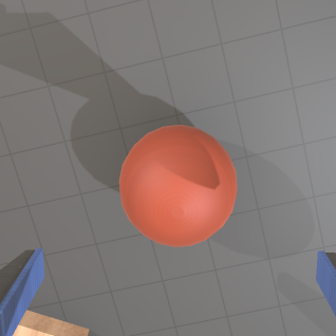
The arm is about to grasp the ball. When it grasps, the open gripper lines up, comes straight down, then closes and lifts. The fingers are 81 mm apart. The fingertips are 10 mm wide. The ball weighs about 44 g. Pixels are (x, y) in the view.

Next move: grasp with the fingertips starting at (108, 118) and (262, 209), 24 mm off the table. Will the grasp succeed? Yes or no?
Yes
